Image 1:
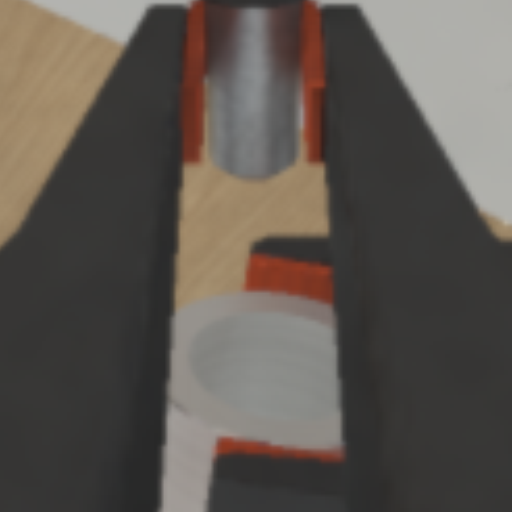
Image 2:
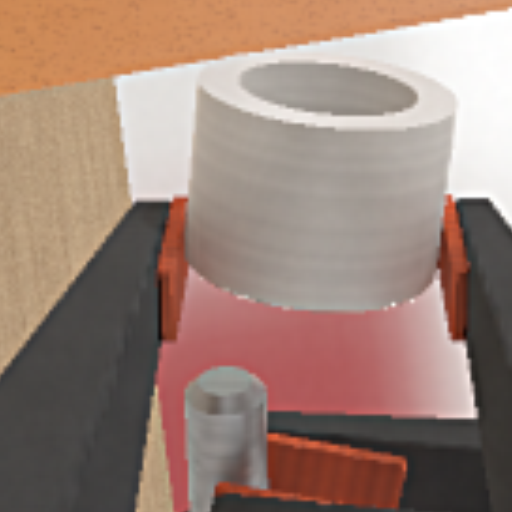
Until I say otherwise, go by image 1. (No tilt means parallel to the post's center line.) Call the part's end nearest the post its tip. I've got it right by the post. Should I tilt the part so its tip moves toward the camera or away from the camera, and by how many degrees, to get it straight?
Tip toward the camera, 5°

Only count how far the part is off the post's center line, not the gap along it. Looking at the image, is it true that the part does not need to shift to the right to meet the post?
Yes

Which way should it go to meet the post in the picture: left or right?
Left

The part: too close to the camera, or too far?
Too close

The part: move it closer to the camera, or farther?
Farther

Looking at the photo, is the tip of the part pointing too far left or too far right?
It's pointing too far right.

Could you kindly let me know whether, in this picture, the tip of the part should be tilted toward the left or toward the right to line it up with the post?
The tip should be tilted toward the left.
